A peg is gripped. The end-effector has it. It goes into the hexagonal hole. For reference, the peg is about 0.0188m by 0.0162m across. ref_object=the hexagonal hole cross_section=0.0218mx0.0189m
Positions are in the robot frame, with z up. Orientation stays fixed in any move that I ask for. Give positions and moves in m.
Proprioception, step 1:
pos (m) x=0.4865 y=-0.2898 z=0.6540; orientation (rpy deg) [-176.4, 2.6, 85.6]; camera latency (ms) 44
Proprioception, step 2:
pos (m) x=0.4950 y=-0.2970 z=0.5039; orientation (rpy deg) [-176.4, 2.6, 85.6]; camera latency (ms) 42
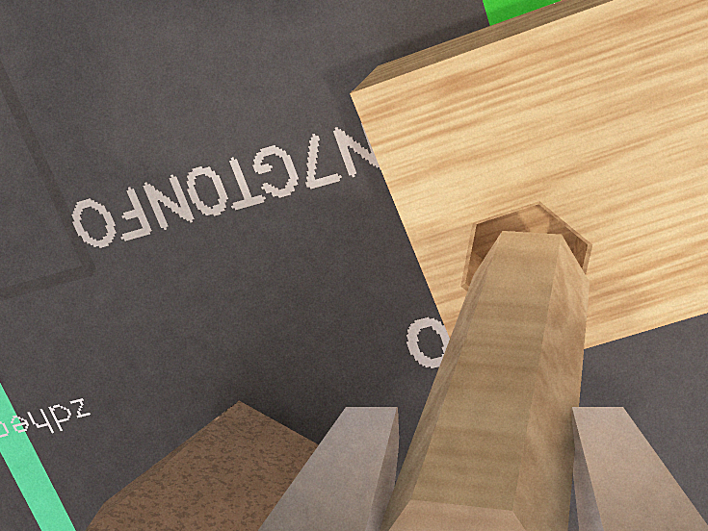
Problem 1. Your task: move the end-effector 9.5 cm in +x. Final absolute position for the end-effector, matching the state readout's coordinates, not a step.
x=0.5900 y=-0.2970 z=0.5039

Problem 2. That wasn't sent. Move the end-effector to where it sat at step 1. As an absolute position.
x=0.4865 y=-0.2898 z=0.6540

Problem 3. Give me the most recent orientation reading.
[-176.4, 2.6, 85.6]
